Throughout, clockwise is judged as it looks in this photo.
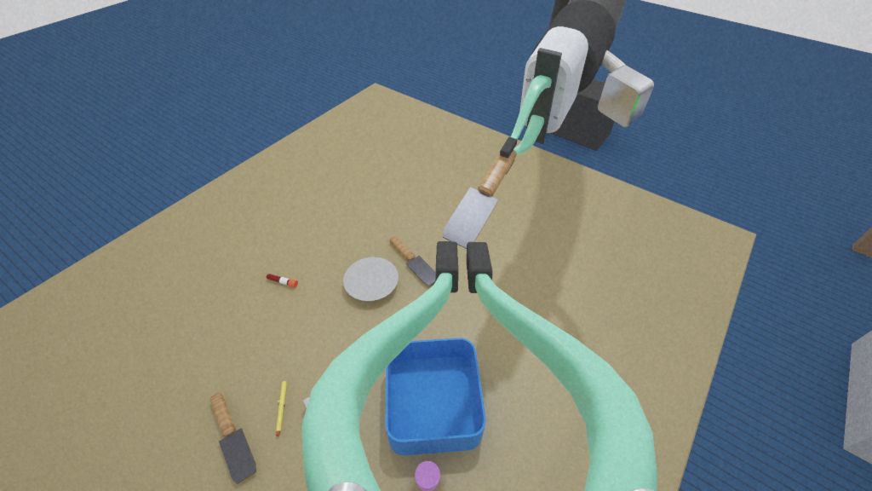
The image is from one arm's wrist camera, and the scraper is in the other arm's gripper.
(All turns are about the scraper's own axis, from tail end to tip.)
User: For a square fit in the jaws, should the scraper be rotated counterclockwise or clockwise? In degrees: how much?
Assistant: 7 degrees counterclockwise
